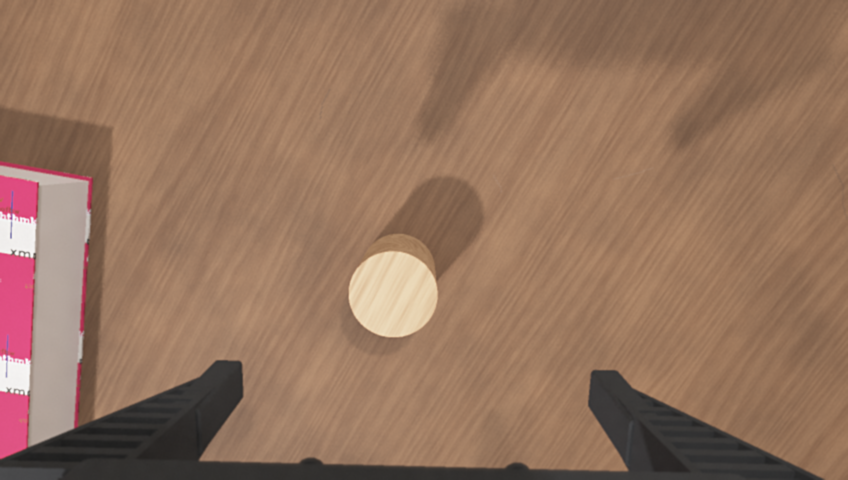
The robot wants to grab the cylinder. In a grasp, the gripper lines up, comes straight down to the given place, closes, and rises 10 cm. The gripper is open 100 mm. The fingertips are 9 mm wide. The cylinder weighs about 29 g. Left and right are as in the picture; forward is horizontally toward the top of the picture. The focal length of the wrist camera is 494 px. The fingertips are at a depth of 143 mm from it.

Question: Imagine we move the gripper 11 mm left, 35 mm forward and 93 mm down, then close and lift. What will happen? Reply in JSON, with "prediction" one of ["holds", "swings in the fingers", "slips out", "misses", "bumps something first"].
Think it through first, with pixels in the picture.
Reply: Open fingertips: (287, 217) and (503, 223)
Their height above the table: 19 mm
Way in: clear.
Between the pads: nothing. They close 5 mm to the side of it.
Answer: {"prediction": "misses"}

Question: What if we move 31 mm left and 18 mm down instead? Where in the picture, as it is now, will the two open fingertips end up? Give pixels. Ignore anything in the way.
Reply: (168, 353) and (475, 361)

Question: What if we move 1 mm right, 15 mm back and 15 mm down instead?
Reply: (266, 401) and (573, 409)
